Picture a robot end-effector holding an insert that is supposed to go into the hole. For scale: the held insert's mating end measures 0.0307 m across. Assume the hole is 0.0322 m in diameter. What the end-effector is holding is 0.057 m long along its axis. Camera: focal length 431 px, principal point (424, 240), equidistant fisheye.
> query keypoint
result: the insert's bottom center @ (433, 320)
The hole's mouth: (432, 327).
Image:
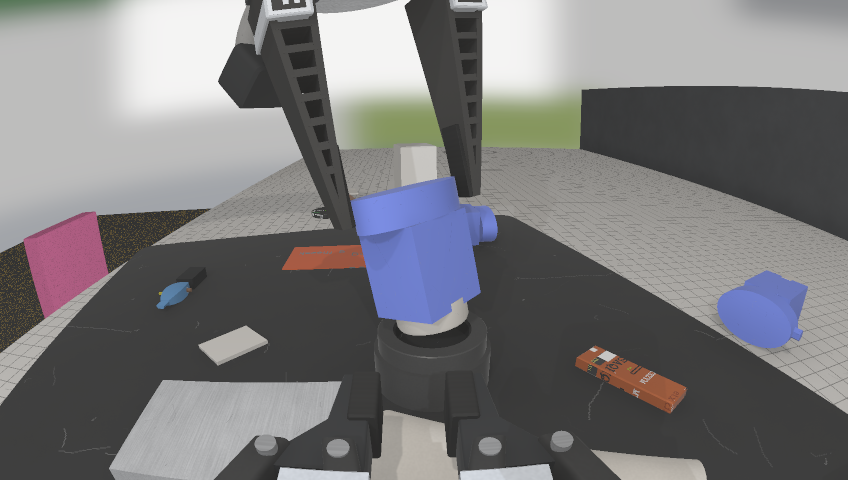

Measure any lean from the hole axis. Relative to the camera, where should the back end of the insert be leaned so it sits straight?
Toward the camera

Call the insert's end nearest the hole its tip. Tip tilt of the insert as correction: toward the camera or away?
As correction, the tip should be tilted 7.0° away from the camera.

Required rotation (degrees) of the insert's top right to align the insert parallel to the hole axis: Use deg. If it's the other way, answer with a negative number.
11.2

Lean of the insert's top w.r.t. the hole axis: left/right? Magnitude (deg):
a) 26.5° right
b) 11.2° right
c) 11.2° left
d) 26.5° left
c
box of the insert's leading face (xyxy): [400, 307, 467, 335]
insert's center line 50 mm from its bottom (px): (409, 205)
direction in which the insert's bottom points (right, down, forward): [0.20, 0.96, 0.17]
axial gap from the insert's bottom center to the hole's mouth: 0.44 cm
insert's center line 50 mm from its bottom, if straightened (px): (433, 205)
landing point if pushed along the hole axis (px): (433, 329)
